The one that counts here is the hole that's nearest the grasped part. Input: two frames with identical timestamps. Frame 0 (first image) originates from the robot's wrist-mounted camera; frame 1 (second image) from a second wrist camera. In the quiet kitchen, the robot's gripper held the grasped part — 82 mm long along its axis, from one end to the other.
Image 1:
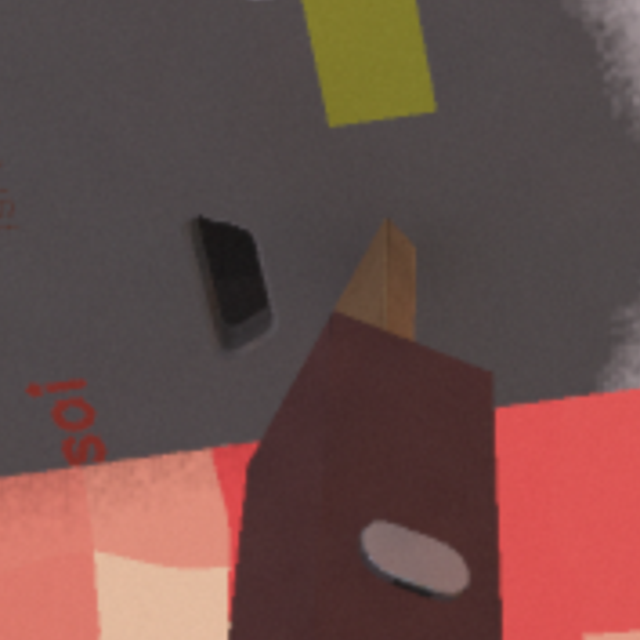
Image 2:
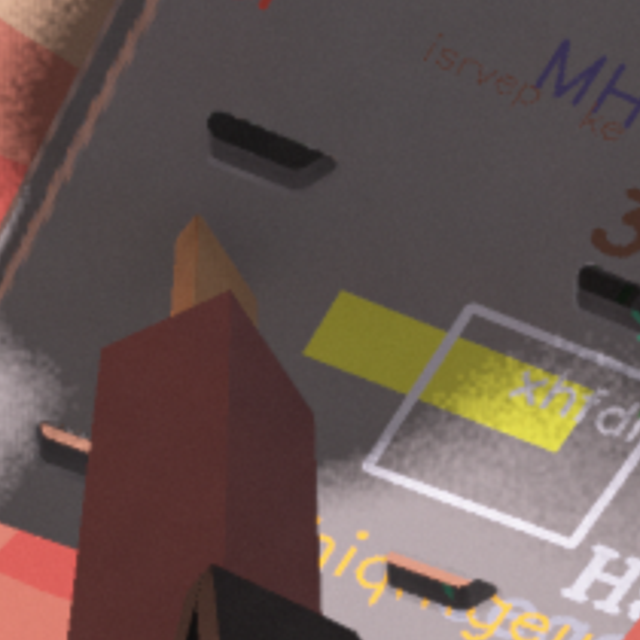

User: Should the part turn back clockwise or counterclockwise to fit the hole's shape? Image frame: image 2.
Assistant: counterclockwise
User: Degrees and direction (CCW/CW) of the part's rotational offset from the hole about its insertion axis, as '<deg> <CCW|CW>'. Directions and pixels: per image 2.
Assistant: 35 CW
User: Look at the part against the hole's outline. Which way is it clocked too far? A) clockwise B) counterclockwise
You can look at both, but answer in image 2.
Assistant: A
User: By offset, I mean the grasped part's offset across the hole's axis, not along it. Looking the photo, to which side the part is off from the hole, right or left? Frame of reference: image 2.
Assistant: Left
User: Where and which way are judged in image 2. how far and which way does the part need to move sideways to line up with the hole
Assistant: 5 mm right
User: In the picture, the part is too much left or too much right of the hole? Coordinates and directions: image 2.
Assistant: Too much left
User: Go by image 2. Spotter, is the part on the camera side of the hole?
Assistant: No
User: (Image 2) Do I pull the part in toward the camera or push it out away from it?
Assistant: Pull it in toward the camera, 10 mm.
